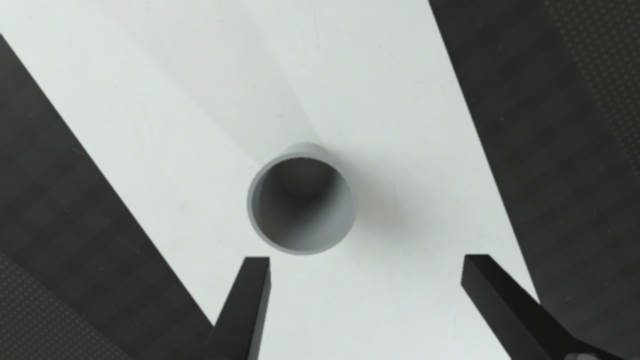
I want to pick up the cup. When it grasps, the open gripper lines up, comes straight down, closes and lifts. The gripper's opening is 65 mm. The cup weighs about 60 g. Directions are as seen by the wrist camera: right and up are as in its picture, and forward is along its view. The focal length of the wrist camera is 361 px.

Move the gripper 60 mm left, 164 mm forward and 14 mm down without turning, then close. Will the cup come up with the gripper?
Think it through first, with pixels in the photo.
Open fingertips: (223, 237) and (305, 236)
Their height above the table: 55 mm
Way in: a finger hits the cup at (304, 254).
Answer: No

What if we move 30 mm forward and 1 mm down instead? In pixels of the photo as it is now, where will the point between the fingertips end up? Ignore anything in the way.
(357, 255)

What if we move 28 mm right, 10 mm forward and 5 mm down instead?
(439, 276)
